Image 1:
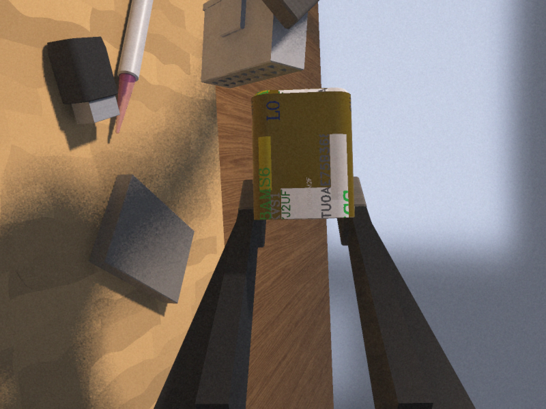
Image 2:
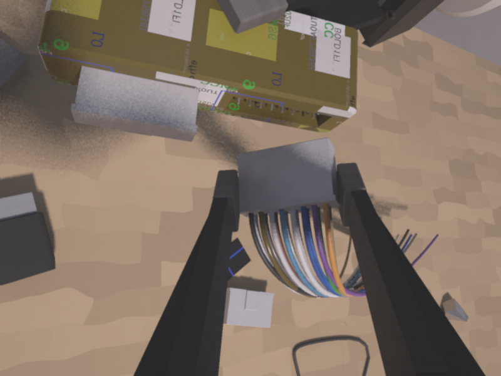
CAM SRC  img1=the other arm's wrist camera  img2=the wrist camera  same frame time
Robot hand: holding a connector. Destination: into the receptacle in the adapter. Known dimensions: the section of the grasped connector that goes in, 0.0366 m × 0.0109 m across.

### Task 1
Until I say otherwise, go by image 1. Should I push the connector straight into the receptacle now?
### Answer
No. Tilt the connector's rear end 5 degrees to the left and 5 degrees further from the camera, pivoting on its leading end. Roll it 40 degrees clockwise, as seen from its rear end. Move the connector 14 mm to the right and 8 mm further from the camera. Then push it straight in.
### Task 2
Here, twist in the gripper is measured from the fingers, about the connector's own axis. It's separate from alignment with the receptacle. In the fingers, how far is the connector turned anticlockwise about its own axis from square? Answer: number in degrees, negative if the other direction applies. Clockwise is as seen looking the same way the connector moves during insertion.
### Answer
+18
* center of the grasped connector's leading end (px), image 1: (247, 77)
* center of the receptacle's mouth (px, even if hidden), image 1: (297, 112)
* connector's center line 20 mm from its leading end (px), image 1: (251, 5)
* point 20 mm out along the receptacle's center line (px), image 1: (295, 48)
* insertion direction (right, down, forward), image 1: [0.02, 1.00, -0.04]
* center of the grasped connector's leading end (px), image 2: (285, 150)
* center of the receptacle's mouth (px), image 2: (278, 112)
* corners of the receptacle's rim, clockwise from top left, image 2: (232, 96), (332, 116), (318, 127), (225, 109)
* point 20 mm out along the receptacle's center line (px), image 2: (274, 165)
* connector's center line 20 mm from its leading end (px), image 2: (288, 199)
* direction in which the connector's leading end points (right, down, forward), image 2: [-0.03, -0.96, 0.28]
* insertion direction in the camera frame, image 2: [0.08, -0.97, 0.22]
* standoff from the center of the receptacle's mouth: 9 mm
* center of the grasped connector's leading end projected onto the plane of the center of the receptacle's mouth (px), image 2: (286, 129)
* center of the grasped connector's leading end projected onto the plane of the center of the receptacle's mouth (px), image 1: (248, 107)
